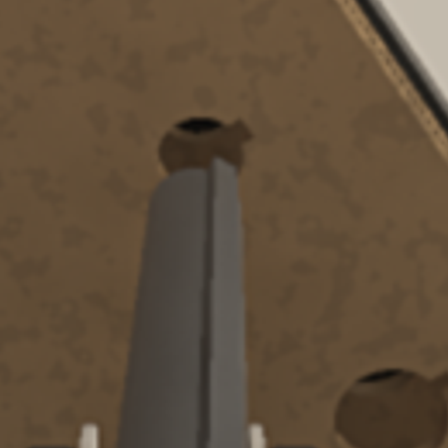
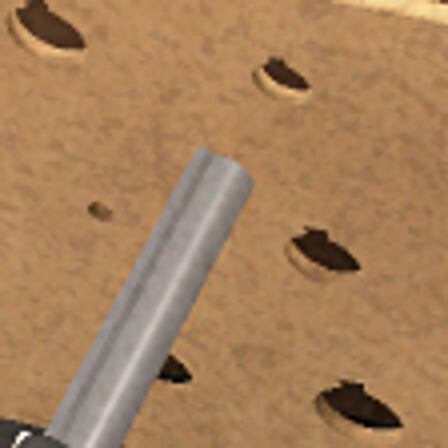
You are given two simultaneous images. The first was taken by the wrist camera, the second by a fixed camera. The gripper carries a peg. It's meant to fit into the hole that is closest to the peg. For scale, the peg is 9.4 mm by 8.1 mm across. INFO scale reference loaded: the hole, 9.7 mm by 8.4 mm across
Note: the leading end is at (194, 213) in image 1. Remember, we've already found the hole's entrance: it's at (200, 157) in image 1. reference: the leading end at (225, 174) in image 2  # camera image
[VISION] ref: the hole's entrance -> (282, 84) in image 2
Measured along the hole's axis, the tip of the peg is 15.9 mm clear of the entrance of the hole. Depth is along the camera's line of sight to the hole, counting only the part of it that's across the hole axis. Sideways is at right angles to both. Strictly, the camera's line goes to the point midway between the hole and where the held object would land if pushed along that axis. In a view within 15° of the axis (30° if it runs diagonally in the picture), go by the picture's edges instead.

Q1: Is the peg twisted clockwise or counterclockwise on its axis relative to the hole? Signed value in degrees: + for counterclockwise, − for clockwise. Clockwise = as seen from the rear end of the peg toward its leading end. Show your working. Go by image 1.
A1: Across its leading end, its midline runs from (153, 190) to (234, 235)
Matched to the hole, that would run from (168, 176) to (220, 249)
So it's rolled about 26° counterclockwise
Final answer: 26

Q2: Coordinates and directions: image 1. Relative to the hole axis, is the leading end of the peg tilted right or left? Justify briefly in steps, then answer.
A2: Leading end at (194, 213)
30 mm back along its center line: (184, 398)
If it were straight, that would be at (201, 403)
The difference has a component of 16.8 px left
At about 15.25 px/mm, that's 16.8 / 15.25 = 1.1 mm
Its rear end leans asin(1.1 / 30) = 2° that way, so its leading end points right
Final answer: Right

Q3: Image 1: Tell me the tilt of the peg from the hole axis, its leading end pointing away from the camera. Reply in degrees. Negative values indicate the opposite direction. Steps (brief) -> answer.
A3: If it were straight, the peg would be seen about 24° from end-on
It's seen about 23° from end-on
Its rear end leans 24 - 23 = 1° closer to the camera, so its leading end points farther from the camera
Final answer: 1

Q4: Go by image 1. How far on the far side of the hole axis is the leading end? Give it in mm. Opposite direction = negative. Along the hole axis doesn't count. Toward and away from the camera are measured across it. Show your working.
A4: Image 1: leading end at (194, 213), hole at (200, 157)
Image 2: leading end at (225, 174), hole at (282, 84)
Let g be the gap along the axis, d the offset away from image 1's camera, and s the offset to the right in image 1
s ≈ -0.7 mm
In image 1 it looks 4.7 mm out along the axis: 0.37 g + 0.93 d + 0.01 s = 4.7
In image 2 it looks 13.5 mm out along the axis: 0.83 g + 0.07 d - 0.55 s = 13.5
Solving: g = 15.9 mm, d = -1.3 mm
Final answer: -1.3
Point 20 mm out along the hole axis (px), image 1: (204, 248)
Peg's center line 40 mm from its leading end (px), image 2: (90, 432)
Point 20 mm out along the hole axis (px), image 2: (224, 202)
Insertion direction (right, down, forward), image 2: [0.28, -0.70, 0.66]
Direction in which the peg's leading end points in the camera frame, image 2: [0.31, -0.71, 0.63]
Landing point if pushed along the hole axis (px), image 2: (271, 82)
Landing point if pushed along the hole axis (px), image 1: (192, 144)
